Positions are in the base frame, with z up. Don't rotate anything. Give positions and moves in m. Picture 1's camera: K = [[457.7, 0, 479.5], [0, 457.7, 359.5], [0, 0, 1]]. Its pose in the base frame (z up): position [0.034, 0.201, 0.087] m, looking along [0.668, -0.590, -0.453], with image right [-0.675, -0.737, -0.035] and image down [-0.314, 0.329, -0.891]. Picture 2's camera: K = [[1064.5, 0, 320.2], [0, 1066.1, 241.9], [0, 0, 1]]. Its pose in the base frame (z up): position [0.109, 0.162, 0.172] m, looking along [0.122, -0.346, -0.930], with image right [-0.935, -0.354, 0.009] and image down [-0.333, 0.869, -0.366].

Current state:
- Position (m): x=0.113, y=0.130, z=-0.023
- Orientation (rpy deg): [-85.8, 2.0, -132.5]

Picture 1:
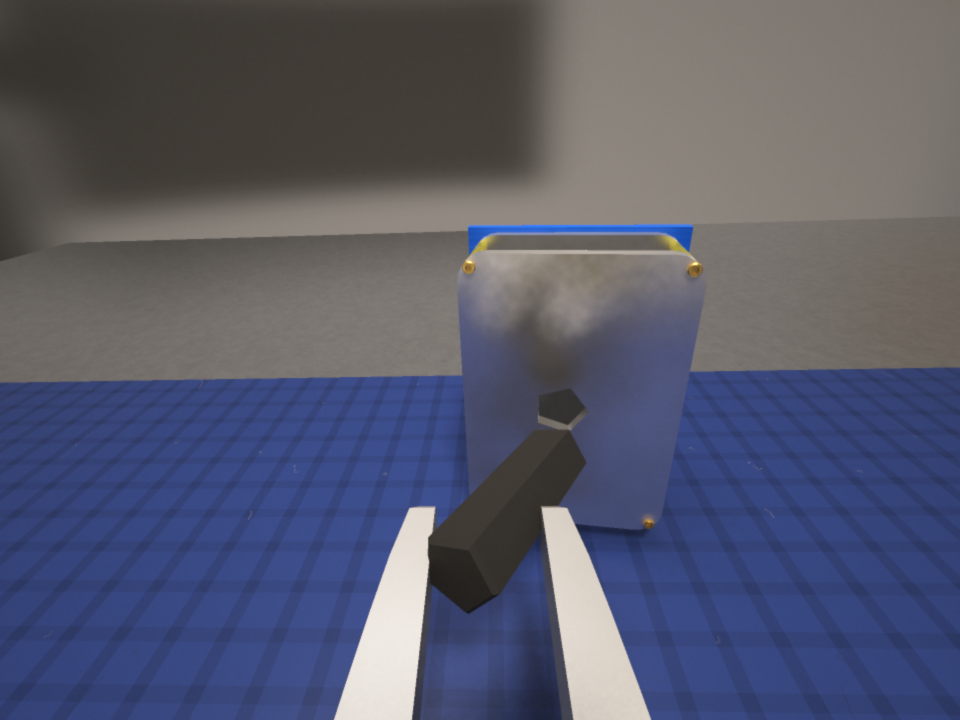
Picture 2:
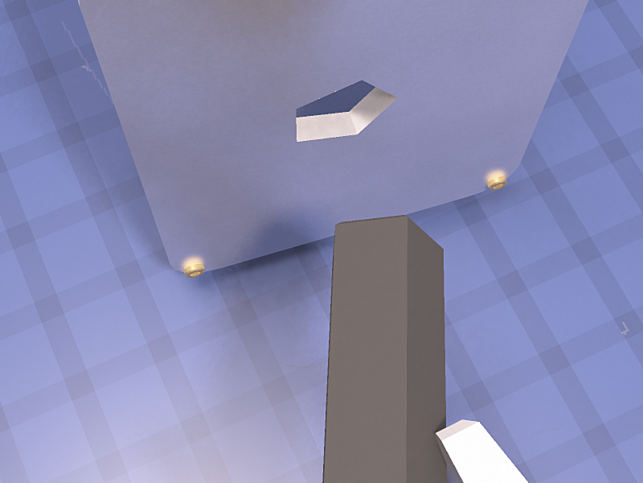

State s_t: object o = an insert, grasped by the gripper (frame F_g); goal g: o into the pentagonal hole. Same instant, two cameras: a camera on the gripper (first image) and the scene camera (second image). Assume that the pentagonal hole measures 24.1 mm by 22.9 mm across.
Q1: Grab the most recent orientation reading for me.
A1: [-85.8, 2.0, -132.5]

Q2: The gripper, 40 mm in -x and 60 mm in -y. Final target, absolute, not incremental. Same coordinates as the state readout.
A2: x=0.073, y=0.070, z=-0.023

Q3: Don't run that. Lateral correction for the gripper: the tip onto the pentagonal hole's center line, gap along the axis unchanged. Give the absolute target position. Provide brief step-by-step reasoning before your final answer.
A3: Now at x=0.113, y=0.130, z=-0.023
Move by x=-0.001, y=-0.001, z=0.000
x: 0.113 - 0.001 = 0.112
y: 0.130 - 0.001 = 0.129
z: -0.023 + 0.000 = -0.023
So: x=0.112, y=0.129, z=-0.023
